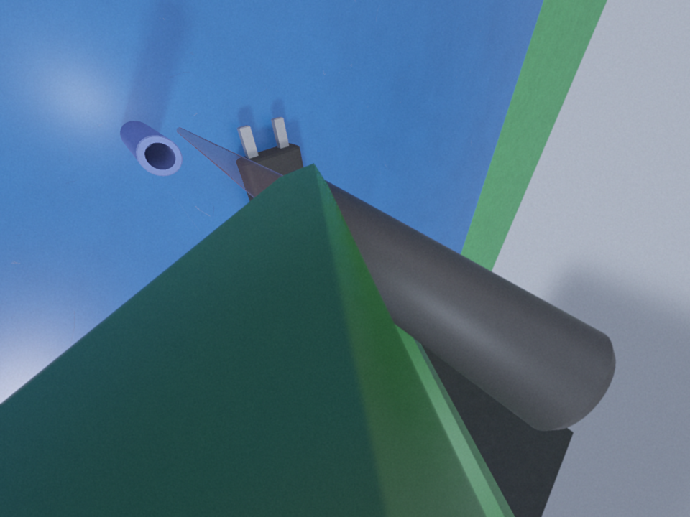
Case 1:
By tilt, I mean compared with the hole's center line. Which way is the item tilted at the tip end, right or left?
Left
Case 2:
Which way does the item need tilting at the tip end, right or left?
Right
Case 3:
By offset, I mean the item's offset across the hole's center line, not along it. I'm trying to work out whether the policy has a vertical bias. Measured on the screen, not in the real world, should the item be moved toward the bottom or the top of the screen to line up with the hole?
Bottom
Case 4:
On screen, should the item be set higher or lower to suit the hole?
lower
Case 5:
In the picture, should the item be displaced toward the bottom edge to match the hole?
Yes
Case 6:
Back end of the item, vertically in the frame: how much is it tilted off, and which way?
11°, down
